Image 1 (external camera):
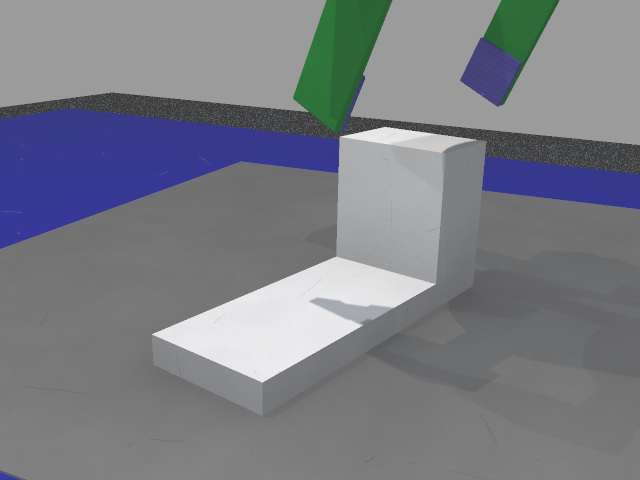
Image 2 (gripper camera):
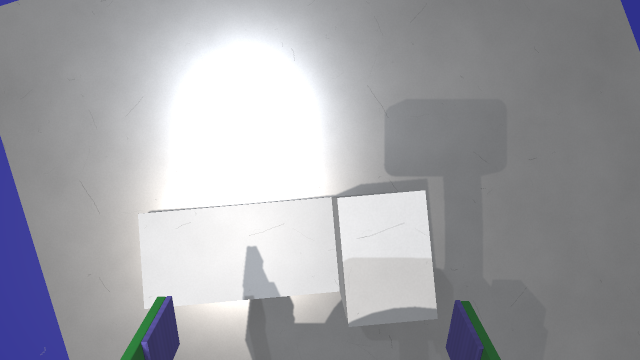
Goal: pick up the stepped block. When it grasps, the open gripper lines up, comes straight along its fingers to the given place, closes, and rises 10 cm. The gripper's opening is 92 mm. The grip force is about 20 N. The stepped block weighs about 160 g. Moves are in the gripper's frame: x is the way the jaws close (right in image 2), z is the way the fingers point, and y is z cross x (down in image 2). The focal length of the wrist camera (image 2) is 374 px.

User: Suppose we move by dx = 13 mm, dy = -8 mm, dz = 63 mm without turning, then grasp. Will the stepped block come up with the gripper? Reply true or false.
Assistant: true
